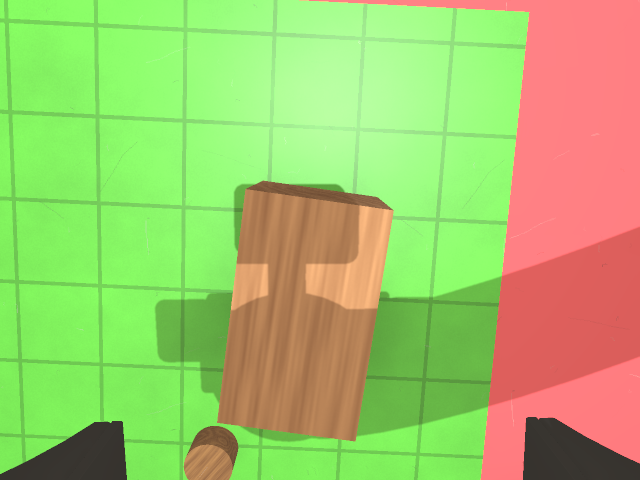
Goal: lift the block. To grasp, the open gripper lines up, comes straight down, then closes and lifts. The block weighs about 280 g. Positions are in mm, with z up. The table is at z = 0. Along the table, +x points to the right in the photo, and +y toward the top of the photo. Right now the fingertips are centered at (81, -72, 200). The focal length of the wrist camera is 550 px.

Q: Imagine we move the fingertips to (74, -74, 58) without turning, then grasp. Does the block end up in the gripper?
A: Yes

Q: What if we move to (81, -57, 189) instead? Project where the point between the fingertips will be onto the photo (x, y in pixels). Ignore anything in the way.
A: (324, 362)

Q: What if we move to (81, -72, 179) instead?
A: (324, 407)
